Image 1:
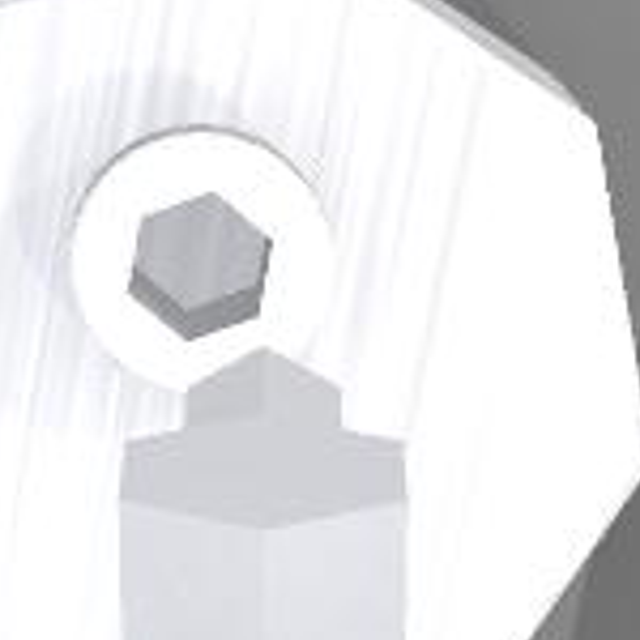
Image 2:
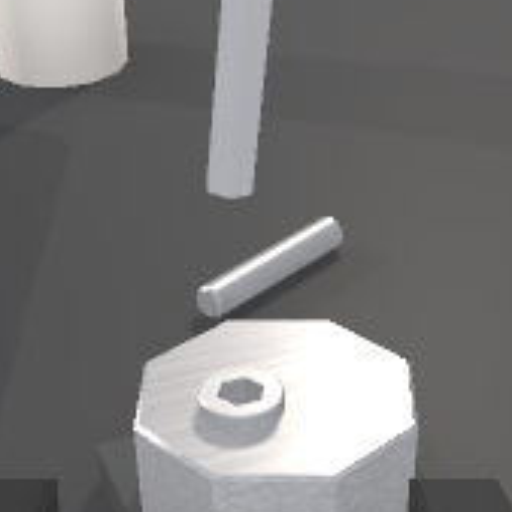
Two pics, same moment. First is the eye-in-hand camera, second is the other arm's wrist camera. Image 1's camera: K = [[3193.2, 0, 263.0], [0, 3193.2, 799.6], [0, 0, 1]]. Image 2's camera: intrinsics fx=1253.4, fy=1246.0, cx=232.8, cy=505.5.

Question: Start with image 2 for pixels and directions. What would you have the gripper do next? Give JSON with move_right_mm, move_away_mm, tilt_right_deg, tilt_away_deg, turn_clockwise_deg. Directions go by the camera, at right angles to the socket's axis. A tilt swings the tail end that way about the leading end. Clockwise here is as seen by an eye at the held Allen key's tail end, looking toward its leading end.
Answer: {"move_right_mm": 1.0, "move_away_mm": -3.2, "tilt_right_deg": -7, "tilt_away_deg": -2, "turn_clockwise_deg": 11}

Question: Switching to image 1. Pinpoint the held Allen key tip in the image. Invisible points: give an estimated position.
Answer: (263, 424)

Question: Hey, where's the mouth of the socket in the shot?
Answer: (200, 267)

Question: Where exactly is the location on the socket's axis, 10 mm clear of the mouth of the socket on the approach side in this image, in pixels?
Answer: (200, 295)

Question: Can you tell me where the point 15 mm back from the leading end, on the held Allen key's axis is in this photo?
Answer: (263, 530)

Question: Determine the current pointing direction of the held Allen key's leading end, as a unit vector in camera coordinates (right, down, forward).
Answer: [0.00, -0.45, 0.89]

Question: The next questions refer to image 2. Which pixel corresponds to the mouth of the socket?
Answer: (241, 391)

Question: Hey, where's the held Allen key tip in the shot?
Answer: (229, 189)

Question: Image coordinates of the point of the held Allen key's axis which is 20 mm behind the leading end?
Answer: (239, 81)

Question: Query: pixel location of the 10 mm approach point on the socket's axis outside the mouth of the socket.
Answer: (239, 349)

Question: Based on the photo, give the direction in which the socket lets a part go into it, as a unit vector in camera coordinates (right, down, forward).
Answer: [0.03, 0.76, 0.65]

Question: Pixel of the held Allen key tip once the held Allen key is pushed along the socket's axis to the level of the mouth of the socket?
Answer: (236, 382)

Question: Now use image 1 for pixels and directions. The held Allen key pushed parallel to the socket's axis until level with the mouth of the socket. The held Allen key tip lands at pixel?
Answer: (249, 277)
